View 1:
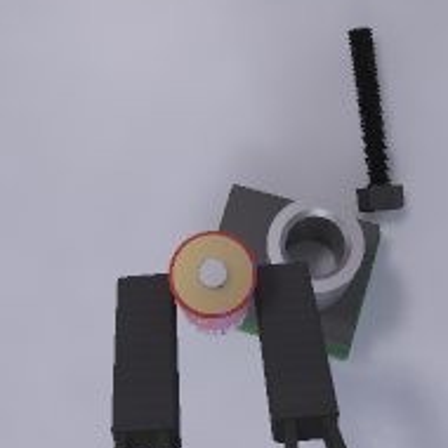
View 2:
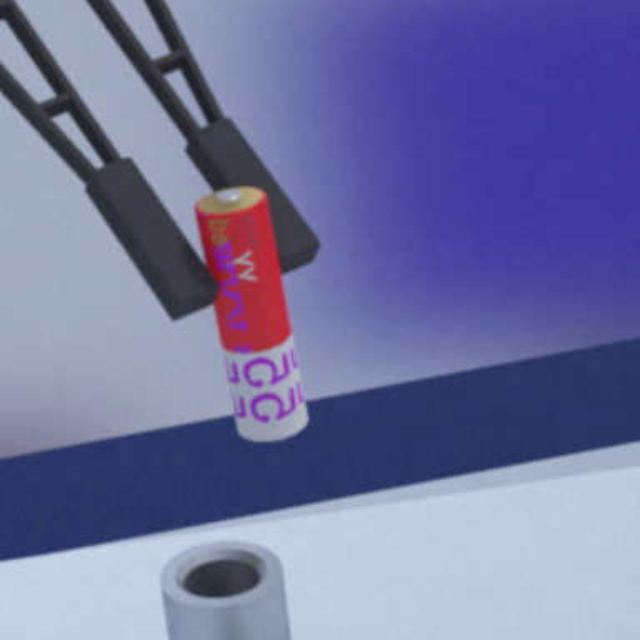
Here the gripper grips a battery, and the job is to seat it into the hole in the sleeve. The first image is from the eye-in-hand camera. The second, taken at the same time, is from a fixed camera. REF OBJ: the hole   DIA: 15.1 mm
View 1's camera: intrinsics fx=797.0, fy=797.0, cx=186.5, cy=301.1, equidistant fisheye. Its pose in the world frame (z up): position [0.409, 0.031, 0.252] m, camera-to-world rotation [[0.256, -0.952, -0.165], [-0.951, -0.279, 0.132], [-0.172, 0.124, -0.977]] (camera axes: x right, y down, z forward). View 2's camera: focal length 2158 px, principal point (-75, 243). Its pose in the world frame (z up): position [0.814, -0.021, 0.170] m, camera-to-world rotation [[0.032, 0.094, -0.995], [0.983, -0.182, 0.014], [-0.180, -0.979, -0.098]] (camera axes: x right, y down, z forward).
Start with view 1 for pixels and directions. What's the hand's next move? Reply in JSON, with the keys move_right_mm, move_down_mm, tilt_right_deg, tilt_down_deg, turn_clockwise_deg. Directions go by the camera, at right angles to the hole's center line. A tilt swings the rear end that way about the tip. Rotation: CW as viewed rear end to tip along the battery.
{"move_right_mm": 24.0, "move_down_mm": -17.3, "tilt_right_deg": -3, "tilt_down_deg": -3, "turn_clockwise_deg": 0}
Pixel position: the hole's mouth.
(316, 244)
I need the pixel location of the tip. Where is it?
(215, 304)
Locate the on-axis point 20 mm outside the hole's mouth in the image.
(321, 224)
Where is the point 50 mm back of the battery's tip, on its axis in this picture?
(212, 274)
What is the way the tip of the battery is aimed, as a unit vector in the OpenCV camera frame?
[0.04, 0.10, 0.99]
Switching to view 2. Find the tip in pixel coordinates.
(273, 425)
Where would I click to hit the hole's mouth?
(220, 573)
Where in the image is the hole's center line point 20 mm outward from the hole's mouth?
(209, 484)
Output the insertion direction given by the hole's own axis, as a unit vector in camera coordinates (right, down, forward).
[0.16, 0.91, 0.37]
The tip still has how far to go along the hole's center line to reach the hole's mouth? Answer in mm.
17 mm
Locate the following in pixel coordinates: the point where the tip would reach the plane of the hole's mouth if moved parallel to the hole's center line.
(281, 499)
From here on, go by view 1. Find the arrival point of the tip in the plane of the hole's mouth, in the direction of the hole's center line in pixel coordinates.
(219, 314)
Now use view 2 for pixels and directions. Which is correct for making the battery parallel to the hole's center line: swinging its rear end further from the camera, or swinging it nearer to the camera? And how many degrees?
Nearer, 1.3°
